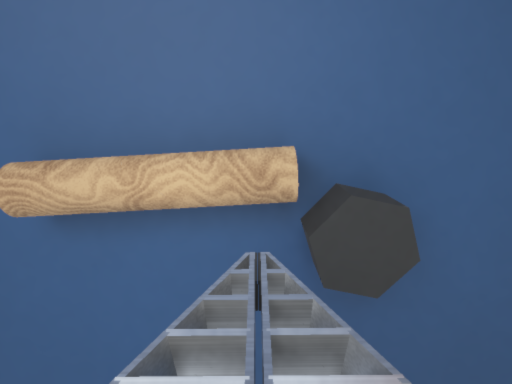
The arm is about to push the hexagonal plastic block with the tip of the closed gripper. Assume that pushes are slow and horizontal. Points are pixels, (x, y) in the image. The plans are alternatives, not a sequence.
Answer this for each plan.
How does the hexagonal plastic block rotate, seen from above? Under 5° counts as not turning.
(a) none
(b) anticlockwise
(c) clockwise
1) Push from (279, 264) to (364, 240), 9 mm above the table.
b
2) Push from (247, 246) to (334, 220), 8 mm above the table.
c
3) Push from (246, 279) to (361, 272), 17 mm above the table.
b
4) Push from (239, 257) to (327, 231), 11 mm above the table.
c
